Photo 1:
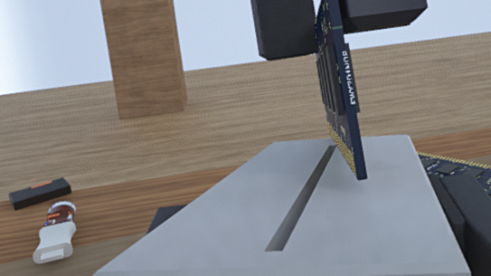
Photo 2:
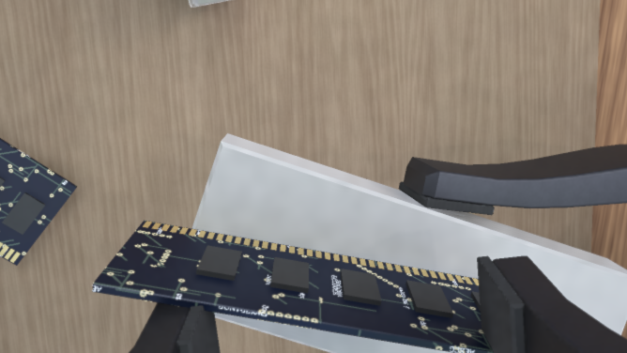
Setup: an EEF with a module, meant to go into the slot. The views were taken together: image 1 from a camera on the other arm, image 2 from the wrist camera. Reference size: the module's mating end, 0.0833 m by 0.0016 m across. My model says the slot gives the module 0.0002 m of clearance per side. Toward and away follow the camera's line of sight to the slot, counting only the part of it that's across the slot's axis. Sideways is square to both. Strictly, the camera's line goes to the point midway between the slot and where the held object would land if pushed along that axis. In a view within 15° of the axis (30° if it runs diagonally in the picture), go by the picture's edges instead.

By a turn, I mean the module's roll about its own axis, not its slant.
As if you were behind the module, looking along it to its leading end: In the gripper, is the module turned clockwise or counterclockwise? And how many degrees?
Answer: Clockwise, 17°
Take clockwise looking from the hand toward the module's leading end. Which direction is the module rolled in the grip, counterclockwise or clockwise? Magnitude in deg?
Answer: Clockwise, 17°
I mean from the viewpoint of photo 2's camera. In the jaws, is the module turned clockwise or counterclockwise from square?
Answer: Clockwise
